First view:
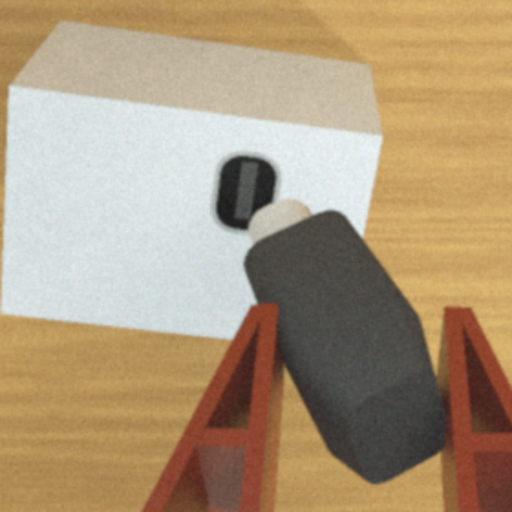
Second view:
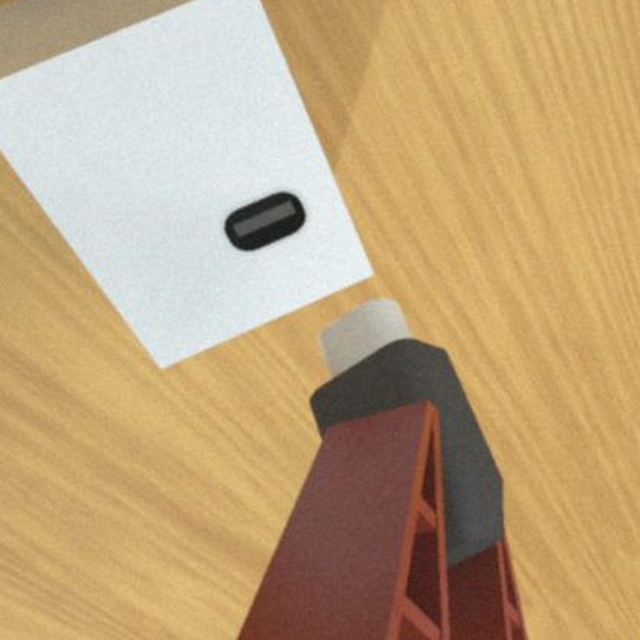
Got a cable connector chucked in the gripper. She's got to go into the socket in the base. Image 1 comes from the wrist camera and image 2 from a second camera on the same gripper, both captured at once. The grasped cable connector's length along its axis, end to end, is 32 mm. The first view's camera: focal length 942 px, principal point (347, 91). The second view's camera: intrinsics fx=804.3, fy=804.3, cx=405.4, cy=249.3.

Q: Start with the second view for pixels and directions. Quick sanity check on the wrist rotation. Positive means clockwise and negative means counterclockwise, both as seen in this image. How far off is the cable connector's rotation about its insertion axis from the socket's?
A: -24°
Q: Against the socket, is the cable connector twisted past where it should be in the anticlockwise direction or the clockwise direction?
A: anticlockwise
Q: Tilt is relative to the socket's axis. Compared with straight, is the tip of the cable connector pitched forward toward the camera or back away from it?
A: The tip is pitched forward toward the camera.
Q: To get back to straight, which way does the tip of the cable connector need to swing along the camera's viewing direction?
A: Away from the camera
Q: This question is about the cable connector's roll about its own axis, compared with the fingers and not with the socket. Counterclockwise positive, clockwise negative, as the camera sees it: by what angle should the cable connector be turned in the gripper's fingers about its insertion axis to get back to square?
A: -13°
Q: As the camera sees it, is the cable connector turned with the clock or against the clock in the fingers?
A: against
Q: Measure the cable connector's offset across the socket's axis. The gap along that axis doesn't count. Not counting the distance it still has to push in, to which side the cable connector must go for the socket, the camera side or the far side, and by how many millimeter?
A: To the camera side, 4.6 mm.
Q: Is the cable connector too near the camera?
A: No
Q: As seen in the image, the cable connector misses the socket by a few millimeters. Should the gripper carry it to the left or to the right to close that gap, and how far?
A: To the left, 7.1 mm
